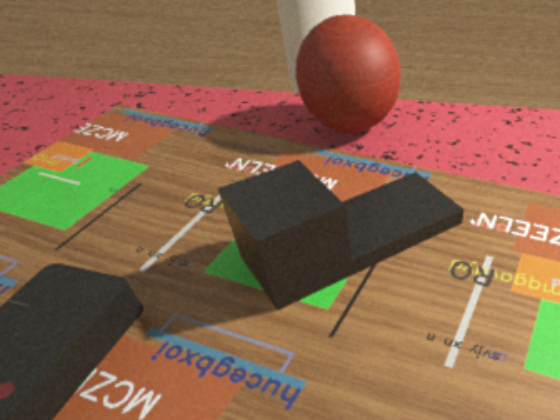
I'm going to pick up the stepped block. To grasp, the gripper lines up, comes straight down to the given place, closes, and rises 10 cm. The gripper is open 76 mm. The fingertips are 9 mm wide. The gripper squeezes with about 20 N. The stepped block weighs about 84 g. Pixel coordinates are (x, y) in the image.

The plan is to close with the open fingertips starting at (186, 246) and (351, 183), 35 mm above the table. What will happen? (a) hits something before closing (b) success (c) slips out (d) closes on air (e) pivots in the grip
b
